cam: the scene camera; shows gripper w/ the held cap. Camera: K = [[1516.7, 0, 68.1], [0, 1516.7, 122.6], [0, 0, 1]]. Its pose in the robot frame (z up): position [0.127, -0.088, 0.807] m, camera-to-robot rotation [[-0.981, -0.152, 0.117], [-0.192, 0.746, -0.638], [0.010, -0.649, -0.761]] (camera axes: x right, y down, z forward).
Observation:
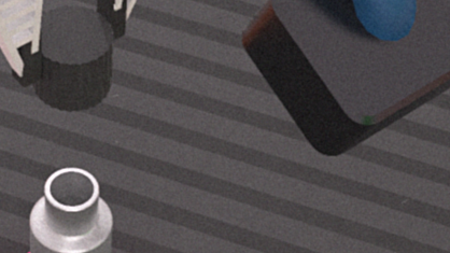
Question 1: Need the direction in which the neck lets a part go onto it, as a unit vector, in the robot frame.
[0.00, 0.00, -1.00]
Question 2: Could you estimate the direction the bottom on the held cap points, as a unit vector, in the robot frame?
[0.00, 0.00, -1.00]
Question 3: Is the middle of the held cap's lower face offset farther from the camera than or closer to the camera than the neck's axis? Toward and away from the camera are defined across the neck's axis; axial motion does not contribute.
farther
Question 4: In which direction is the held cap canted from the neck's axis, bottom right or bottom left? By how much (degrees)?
0°
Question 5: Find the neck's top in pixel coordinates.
(71, 188)
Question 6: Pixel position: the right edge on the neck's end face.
(99, 189)
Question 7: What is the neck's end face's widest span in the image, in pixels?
55 px
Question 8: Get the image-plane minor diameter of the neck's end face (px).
43 px
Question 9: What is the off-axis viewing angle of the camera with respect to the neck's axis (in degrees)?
38°
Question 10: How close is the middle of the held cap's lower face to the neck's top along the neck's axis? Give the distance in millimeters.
55.7 mm
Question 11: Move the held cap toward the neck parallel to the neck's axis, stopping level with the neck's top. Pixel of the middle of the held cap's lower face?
(70, 186)
